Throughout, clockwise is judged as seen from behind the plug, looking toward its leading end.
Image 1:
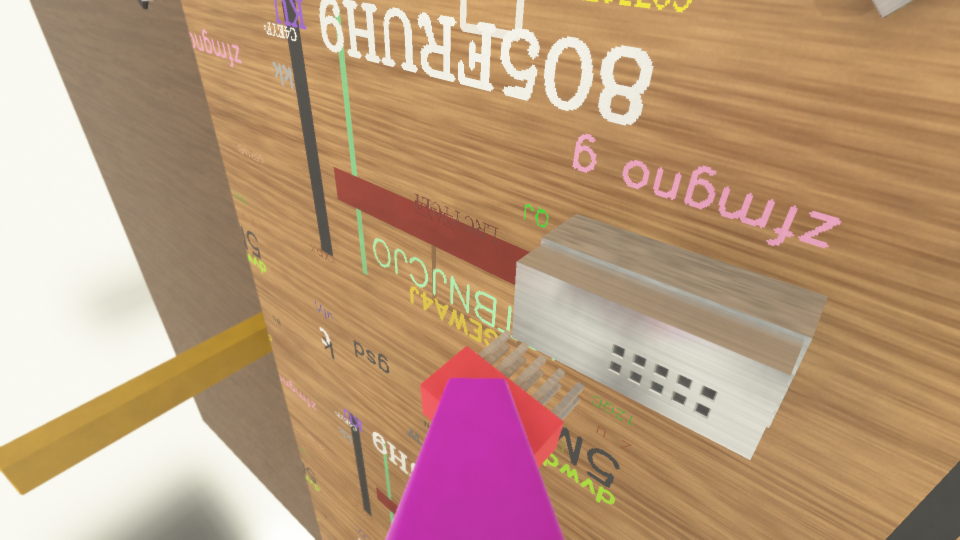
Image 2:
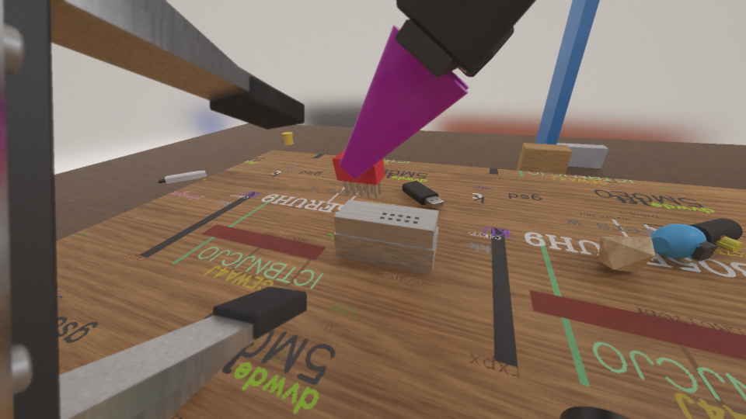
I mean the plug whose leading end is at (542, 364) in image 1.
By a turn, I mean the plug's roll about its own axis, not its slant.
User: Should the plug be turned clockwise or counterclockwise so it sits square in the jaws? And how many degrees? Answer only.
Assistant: Counterclockwise, 8.9°
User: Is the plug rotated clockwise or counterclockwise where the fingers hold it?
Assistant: Clockwise
